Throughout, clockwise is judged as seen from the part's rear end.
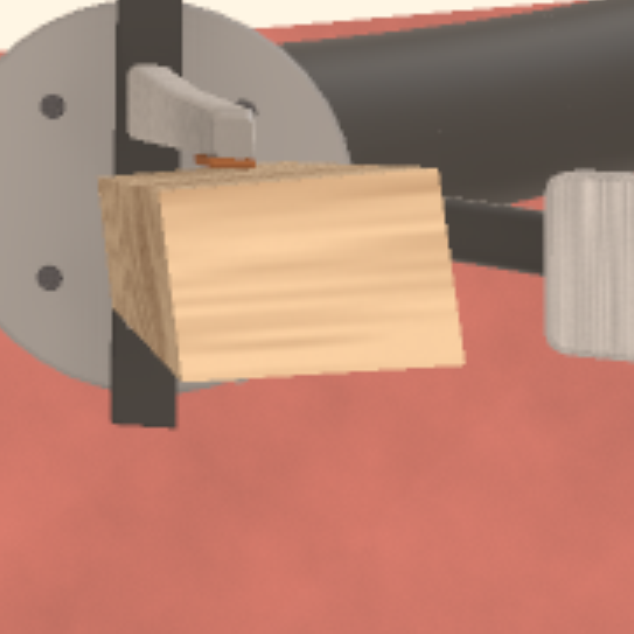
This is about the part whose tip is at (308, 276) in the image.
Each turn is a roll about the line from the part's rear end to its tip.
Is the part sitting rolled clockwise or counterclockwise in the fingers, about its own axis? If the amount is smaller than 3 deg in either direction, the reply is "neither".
clockwise
